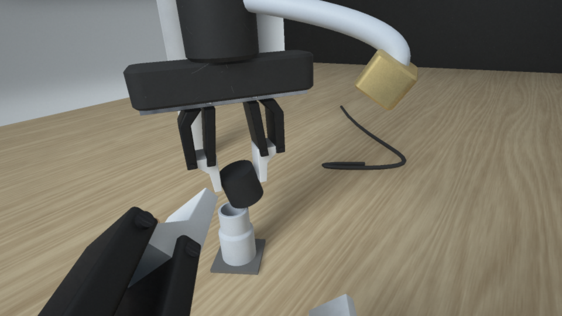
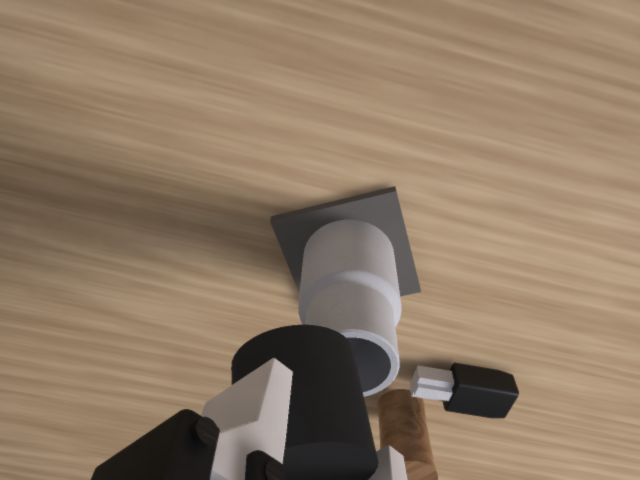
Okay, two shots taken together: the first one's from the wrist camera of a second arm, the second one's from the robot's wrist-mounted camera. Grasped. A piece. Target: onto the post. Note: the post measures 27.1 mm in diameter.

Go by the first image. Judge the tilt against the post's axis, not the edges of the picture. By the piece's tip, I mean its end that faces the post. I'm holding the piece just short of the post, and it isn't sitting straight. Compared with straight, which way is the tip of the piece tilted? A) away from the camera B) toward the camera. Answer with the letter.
A

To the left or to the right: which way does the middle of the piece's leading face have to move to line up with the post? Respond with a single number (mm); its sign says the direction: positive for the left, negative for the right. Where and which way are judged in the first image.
14

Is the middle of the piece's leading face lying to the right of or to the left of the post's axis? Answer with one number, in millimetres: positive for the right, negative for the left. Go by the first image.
14

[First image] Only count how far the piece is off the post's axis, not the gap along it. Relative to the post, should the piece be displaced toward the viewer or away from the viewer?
Toward the viewer

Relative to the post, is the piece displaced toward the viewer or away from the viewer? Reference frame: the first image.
Away from the viewer

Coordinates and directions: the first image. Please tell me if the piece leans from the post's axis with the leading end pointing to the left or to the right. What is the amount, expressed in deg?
Right, 15 deg

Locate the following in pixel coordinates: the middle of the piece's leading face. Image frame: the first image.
[246, 196]

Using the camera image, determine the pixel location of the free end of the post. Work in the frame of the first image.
[233, 208]

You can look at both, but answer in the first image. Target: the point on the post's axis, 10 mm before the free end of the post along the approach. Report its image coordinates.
[231, 199]

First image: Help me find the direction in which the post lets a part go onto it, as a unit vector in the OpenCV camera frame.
[0.05, 0.91, 0.42]

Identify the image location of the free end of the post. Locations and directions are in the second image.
[350, 366]

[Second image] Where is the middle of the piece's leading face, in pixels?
[293, 361]

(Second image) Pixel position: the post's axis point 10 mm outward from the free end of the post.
[351, 395]

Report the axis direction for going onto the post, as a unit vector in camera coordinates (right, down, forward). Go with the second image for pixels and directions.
[0.02, -0.55, 0.83]

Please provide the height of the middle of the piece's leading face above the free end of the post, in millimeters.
4 mm

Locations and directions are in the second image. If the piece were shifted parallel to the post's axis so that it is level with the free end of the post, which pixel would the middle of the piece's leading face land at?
[294, 349]

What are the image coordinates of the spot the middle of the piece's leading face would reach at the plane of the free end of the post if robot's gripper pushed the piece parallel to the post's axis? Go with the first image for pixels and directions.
[247, 200]
